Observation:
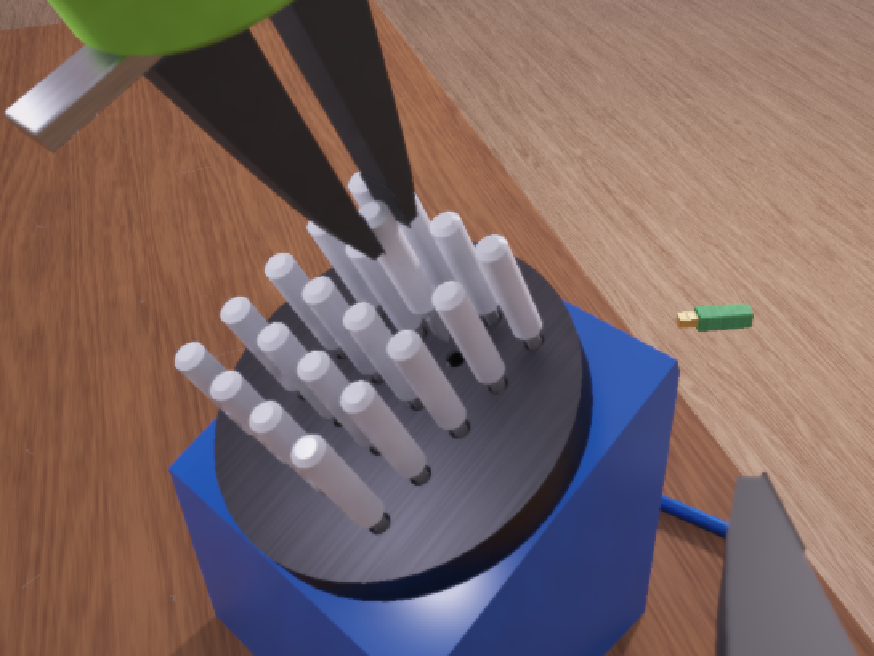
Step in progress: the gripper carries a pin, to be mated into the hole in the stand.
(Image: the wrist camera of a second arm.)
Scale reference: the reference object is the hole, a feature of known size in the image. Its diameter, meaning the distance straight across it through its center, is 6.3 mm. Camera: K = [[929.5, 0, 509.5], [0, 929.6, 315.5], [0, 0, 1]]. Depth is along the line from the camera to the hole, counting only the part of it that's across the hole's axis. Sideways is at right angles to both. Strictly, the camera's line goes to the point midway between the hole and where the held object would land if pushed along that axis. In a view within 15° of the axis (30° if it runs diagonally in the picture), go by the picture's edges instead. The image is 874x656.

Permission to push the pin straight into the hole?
Yes. It's lined up and straight, so guide it straight in.
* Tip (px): (447, 342)
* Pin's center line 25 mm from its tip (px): (423, 301)
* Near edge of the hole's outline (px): (459, 364)
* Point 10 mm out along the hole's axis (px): (447, 343)
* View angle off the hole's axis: 37 degrees
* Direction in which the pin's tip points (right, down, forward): [0.26, 0.55, 0.79]
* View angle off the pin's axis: 38 degrees
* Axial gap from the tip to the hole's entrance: 11 mm
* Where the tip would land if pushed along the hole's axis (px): (457, 358)
